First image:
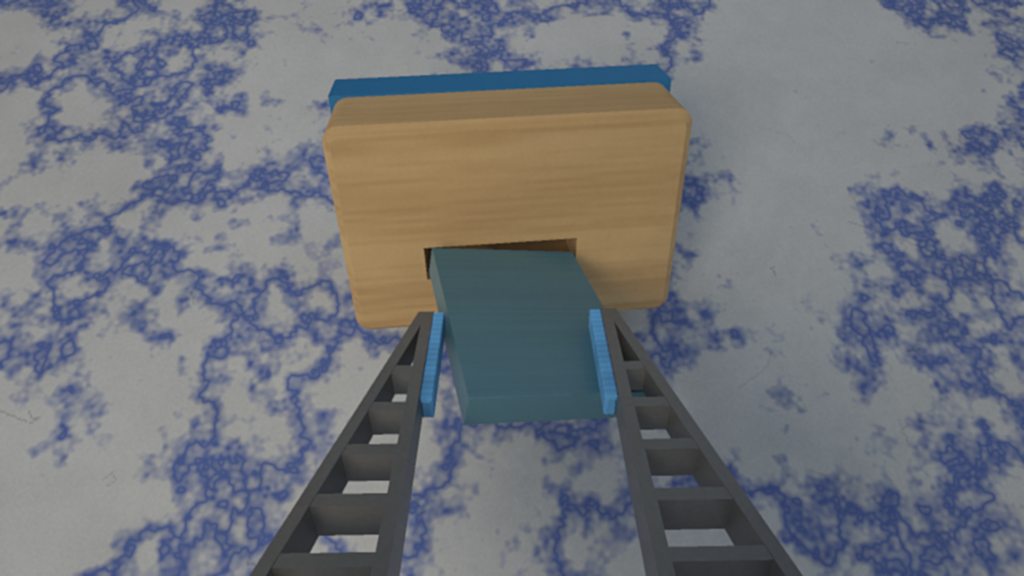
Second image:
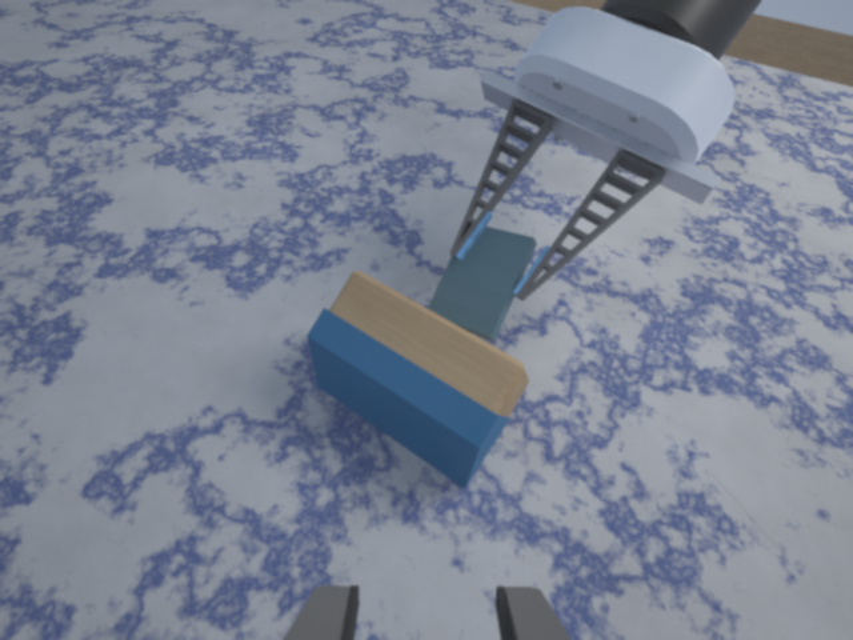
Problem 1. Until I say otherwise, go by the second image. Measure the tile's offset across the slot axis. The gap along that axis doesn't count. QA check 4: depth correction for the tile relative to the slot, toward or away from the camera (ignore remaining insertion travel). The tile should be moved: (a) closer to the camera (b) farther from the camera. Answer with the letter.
b
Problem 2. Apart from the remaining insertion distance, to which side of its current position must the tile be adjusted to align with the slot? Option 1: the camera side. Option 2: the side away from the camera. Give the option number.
2
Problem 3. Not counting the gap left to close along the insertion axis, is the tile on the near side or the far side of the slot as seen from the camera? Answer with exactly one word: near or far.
near
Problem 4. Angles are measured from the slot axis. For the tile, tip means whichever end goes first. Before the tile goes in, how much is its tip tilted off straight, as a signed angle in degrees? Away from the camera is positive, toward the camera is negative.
-3.3°
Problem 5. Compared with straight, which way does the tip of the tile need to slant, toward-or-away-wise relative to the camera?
Away from the camera
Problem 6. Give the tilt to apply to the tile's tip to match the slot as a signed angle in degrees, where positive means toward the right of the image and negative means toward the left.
-6.7°
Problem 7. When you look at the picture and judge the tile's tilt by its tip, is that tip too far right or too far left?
The tip is too far right.
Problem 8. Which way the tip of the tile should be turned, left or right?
It should be turned to the left.
